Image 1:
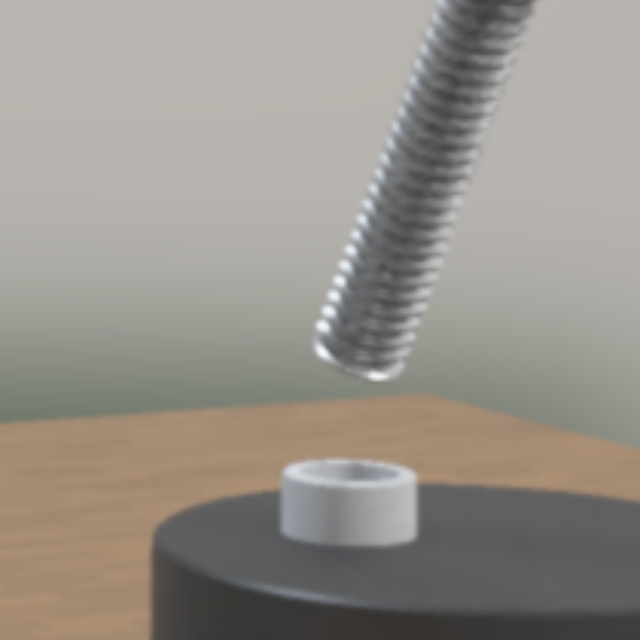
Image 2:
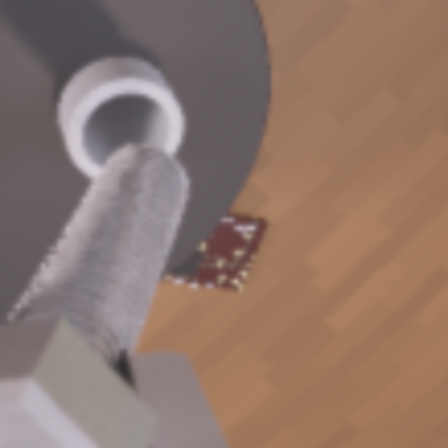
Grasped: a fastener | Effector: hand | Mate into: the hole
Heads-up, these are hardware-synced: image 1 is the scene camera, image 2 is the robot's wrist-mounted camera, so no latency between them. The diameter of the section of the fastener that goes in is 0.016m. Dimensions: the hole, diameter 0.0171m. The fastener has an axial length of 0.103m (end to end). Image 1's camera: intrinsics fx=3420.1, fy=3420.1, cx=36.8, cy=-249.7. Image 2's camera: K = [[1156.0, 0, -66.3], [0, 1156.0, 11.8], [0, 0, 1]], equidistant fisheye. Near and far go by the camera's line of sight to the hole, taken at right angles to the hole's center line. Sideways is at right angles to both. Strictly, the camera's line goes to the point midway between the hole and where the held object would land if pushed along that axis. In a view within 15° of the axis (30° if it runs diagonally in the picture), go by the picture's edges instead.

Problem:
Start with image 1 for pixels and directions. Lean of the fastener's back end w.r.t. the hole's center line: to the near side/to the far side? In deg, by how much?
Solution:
18.2° to the near side

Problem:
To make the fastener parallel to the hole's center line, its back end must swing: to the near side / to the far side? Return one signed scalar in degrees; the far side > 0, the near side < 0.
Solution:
18.2

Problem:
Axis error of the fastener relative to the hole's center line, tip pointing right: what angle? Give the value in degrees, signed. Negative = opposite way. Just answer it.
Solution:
-17.3

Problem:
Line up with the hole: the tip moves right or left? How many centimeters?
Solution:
0.08 cm left

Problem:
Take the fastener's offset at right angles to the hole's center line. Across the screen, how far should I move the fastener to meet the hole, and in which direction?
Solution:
0.8 mm to the left
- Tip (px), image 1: [356, 358]
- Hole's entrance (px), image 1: [349, 472]
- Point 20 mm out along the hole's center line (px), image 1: [351, 352]
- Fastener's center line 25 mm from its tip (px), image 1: [403, 228]
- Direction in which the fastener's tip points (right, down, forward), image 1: [-0.29, 0.91, 0.30]
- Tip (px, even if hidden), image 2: [144, 186]
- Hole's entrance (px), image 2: [126, 133]
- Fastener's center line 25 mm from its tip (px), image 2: [121, 234]
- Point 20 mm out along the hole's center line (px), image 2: [149, 187]
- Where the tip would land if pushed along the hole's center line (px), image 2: [122, 135]
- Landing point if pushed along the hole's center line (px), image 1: [354, 472]

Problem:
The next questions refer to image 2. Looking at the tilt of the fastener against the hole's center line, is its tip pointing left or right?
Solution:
Right

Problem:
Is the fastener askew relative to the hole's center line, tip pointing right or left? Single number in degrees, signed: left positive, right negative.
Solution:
-14.1
